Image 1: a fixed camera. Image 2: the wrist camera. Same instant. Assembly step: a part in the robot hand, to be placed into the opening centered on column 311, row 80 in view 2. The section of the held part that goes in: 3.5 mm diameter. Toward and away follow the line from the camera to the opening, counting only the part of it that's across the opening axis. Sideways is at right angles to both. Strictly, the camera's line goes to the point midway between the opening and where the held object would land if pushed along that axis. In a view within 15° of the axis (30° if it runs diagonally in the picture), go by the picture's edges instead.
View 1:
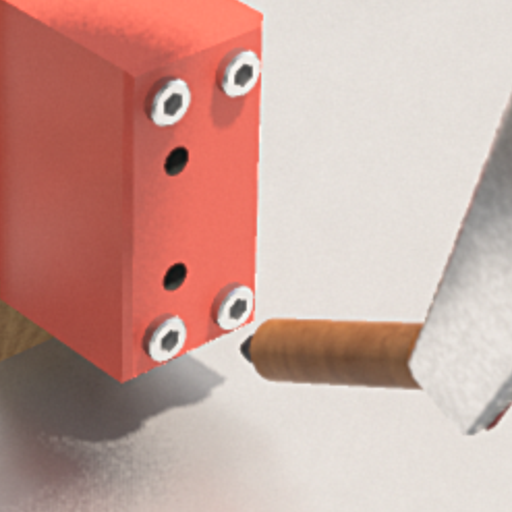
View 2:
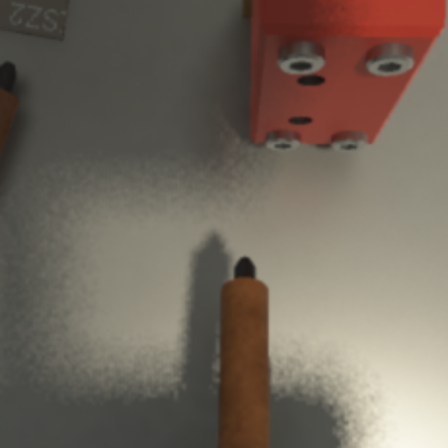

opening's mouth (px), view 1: (176, 161)
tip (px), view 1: (246, 348)
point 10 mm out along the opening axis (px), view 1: (230, 194)
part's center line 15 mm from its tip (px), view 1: (325, 352)
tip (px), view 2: (244, 259)
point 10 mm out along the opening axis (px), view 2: (309, 153)
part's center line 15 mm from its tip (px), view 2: (244, 344)
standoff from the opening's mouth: 23.1 mm
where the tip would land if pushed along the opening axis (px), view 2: (246, 109)
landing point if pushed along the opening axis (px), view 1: (121, 266)

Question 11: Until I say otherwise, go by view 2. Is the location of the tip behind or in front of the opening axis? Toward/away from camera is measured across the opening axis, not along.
behind

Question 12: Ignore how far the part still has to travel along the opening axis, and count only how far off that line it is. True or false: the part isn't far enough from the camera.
False

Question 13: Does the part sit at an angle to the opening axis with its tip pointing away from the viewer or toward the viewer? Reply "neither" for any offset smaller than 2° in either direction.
away

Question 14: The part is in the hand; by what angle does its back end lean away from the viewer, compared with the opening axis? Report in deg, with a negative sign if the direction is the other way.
-26

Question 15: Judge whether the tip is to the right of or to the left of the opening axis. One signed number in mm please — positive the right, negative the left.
-9.3

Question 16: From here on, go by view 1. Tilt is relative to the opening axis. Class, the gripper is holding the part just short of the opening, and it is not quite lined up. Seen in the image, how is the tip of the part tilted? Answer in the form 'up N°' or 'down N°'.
down 18°

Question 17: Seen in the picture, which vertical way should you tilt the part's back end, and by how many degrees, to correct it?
Down, 18°
